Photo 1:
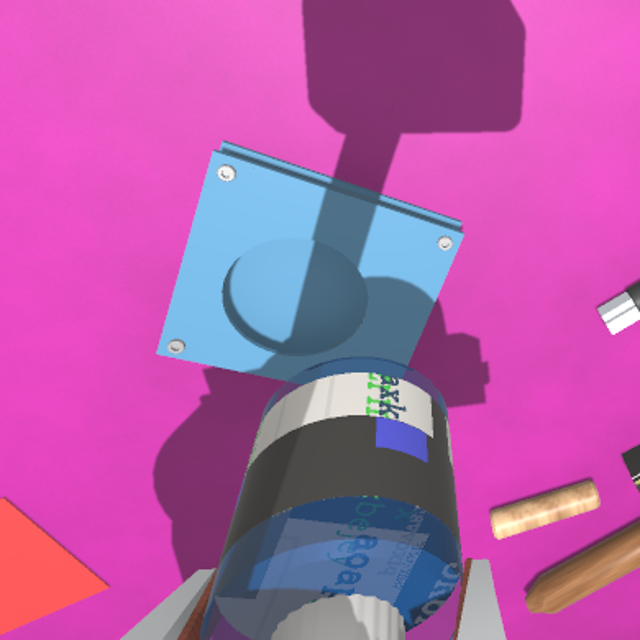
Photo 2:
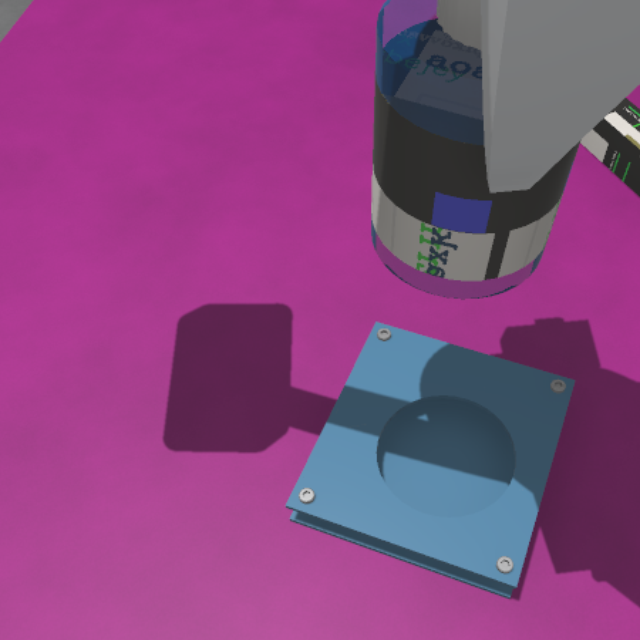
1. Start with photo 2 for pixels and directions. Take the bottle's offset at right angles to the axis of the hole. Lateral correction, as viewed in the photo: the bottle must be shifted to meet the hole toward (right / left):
Right
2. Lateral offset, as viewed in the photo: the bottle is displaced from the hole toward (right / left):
Left
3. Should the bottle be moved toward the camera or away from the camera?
toward the camera
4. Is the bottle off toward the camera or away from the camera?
away from the camera
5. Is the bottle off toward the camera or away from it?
away
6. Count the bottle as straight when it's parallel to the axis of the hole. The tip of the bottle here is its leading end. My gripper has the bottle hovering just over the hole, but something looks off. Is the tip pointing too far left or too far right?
Too far left.
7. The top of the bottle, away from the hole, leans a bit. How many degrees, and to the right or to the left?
2° to the right
